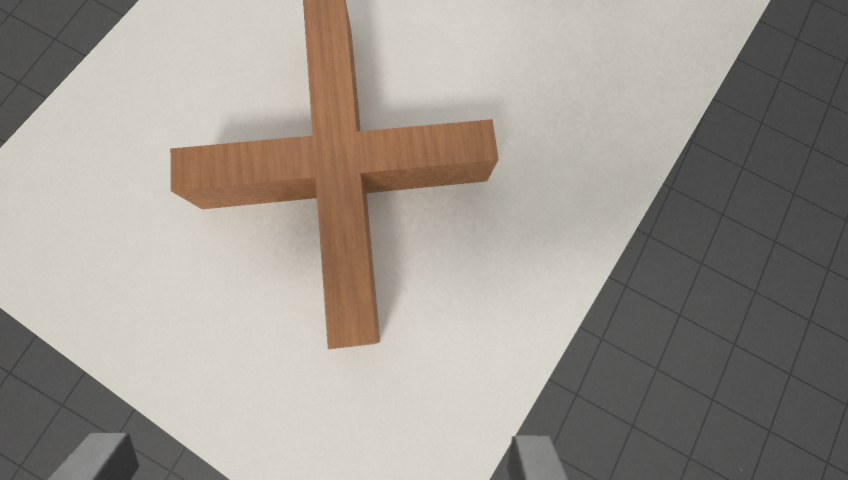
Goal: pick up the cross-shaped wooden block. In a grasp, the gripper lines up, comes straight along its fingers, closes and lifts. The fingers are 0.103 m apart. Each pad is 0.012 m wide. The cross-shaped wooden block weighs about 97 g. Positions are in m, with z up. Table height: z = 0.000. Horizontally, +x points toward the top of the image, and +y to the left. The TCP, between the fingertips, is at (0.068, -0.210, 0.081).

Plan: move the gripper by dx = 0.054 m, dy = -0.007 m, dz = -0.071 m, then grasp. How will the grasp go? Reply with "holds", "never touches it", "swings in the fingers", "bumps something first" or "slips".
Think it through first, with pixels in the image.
Open fingertips: (259, 280) and (487, 284)
Their height above the table: 0.010 m
Way in: clear.
The fingers overlap it by 0.029 m from their tips.
Width at the pads: 0.023 m
Once gripped, the pads press on it head-on.
Weight: about 97 g
Center of mass: (341, 166)
The pads can hold that.
Answer: holds
